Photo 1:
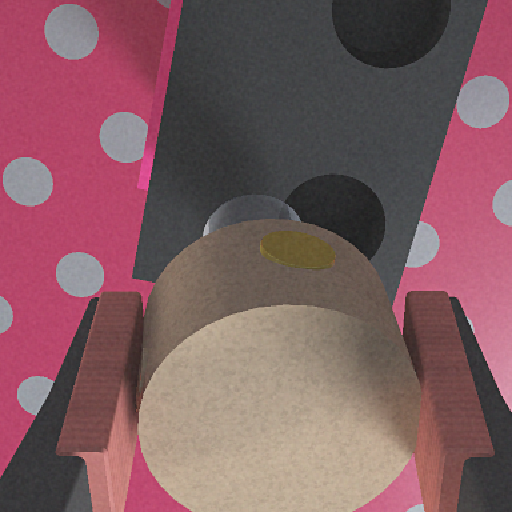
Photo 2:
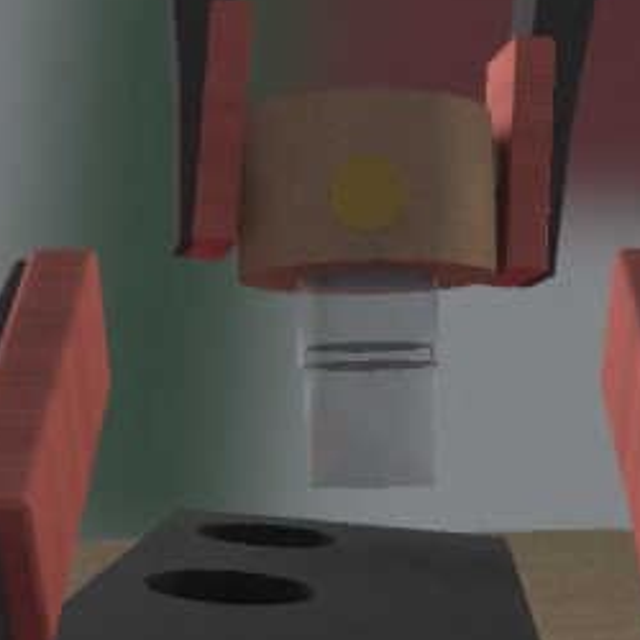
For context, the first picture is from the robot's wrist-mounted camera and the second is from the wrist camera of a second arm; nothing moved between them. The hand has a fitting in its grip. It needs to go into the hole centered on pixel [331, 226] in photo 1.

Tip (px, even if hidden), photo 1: (253, 238)
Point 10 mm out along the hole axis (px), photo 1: (335, 242)
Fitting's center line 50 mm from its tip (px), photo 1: (275, 385)
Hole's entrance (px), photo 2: (266, 534)
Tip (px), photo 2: (372, 486)
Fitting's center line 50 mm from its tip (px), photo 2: (365, 182)
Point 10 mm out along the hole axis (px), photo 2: (271, 472)
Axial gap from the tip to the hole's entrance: 9 mm
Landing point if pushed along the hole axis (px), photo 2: (367, 540)
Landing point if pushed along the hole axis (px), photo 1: (253, 224)

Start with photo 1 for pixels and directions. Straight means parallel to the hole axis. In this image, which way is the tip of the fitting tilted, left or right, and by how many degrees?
Left, 4 degrees

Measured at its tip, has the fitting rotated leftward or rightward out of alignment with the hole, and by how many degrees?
Leftward, 4°

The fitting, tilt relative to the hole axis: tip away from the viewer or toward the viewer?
Toward

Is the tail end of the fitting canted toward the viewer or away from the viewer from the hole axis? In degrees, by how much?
Away, 8 deg

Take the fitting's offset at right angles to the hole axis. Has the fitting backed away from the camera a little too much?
No

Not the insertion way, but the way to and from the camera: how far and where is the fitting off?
2 mm too close to the camera

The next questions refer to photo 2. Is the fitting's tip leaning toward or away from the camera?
It's leaning toward the camera.

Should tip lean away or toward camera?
away

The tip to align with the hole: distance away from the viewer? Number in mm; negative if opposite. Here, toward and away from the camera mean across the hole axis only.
-2

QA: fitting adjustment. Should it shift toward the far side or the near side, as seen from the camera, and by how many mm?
Near side, 2 mm

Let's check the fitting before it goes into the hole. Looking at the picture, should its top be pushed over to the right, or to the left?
Right
